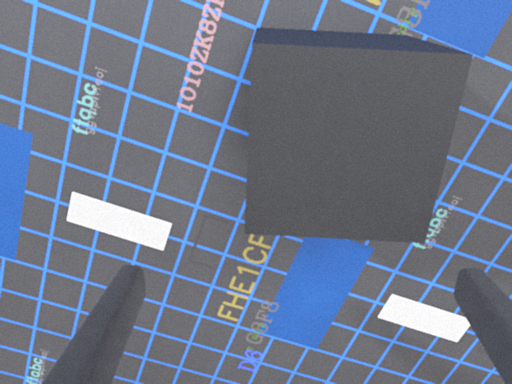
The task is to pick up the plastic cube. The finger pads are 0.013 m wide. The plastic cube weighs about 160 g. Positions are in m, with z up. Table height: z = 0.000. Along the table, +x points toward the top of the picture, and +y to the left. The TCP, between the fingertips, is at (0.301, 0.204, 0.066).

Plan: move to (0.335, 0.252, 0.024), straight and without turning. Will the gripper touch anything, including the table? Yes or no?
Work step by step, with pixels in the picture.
Path of the gripper's tip: (299, 281) to (160, 128)
Height above the table: 0.066 m to 0.024 m
After 0.018 m, a finger hits the plastic cube at (411, 228).
Answer: Yes
